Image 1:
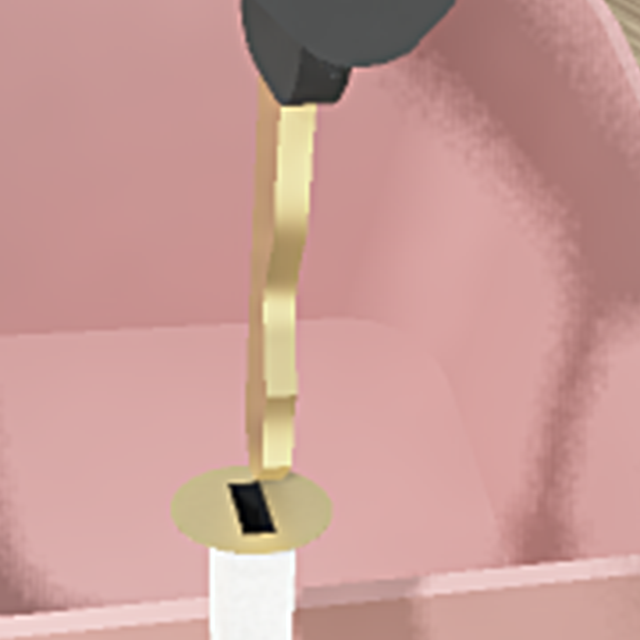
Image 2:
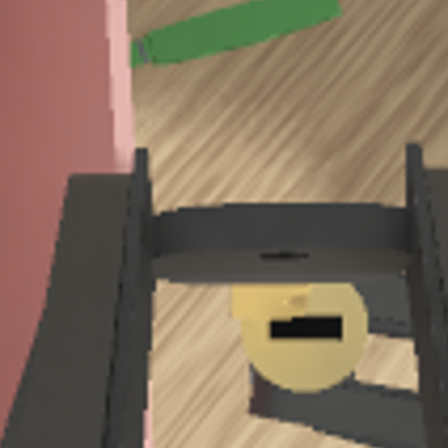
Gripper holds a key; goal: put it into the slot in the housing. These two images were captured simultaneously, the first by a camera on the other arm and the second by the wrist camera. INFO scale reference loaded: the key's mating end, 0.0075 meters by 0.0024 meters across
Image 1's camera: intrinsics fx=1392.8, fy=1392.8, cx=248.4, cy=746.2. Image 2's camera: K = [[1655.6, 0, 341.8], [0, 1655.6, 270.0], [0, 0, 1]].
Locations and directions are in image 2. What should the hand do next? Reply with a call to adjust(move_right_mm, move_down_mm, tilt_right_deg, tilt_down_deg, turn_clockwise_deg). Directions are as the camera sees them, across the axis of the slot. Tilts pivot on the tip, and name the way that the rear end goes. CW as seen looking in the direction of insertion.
adjust(4.1, 2.0, -2, 1, 2)

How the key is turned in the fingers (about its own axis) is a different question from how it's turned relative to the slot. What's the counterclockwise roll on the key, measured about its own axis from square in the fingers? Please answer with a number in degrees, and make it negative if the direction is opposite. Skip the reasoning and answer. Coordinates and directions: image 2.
0
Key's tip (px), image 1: (266, 472)
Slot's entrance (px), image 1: (251, 508)
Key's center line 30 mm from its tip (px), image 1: (286, 106)
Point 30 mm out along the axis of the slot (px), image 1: (259, 133)
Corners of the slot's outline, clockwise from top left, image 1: (227, 484), (260, 482), (277, 533), (242, 536)
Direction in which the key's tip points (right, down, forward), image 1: [-0.04, 0.71, 0.70]
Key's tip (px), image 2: (266, 308)
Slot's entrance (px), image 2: (305, 328)
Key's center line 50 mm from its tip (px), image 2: (284, 230)
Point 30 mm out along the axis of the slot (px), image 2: (308, 296)
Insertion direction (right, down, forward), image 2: [-0.03, 0.13, 0.99]
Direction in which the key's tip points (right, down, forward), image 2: [-0.07, 0.14, 0.99]
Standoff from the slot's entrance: 0.8 mm
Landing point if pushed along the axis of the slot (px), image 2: (266, 309)
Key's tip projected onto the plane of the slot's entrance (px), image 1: (266, 480)
